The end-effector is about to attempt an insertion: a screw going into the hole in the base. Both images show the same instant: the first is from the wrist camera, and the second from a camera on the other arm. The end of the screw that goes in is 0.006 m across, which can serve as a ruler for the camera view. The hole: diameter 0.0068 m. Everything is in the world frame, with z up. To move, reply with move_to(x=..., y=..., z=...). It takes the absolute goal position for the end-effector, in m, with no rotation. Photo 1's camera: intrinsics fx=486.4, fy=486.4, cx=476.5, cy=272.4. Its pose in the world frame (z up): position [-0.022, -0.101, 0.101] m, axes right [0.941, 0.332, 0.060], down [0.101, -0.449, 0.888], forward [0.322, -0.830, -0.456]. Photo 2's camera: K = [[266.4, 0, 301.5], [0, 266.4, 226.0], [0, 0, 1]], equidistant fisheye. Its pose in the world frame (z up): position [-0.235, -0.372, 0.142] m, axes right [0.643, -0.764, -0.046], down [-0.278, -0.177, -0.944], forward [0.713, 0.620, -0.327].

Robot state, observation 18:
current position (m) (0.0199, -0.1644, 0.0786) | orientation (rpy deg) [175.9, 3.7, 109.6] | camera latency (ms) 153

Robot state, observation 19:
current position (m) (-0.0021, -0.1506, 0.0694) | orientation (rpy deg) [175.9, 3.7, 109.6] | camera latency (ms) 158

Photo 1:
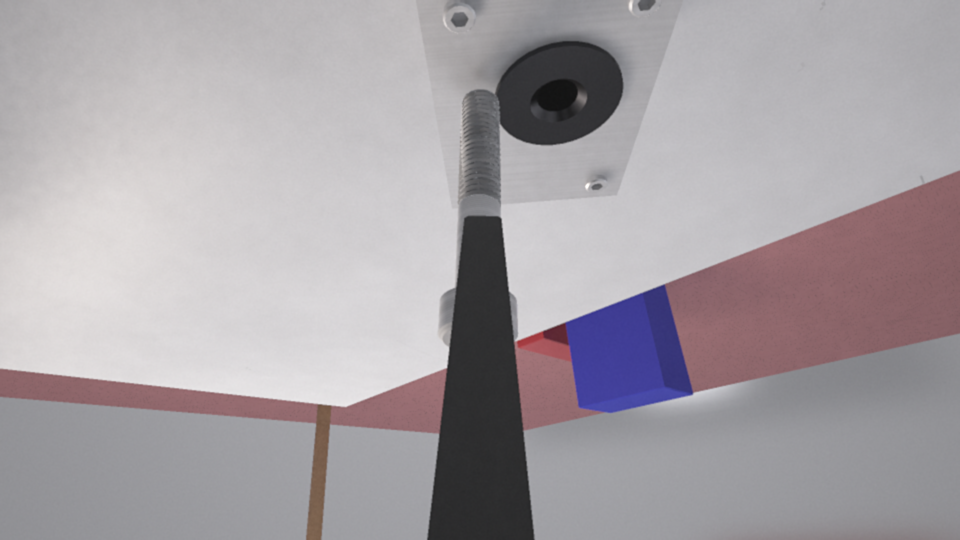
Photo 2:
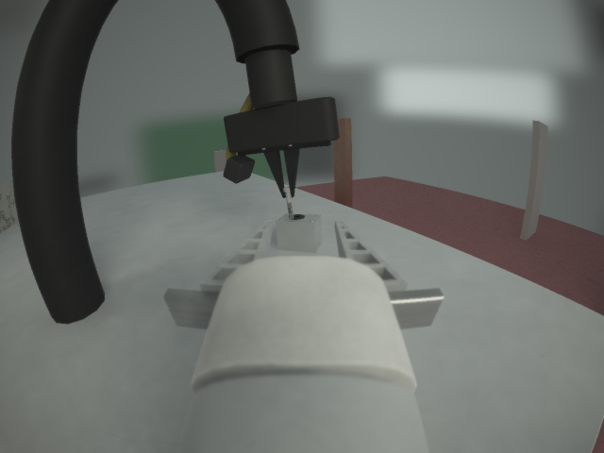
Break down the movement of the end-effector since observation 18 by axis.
(-0.0220, 0.0138, -0.0092)
